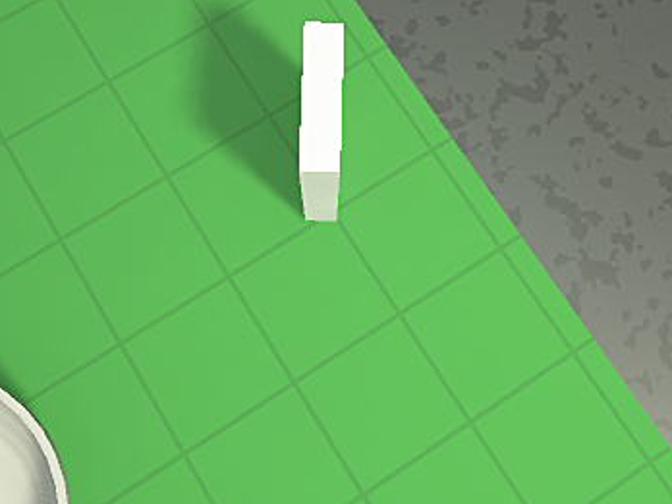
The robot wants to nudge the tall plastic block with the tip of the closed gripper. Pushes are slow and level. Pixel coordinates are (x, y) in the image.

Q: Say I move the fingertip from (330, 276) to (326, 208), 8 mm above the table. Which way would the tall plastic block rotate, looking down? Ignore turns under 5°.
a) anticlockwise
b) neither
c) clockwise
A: b
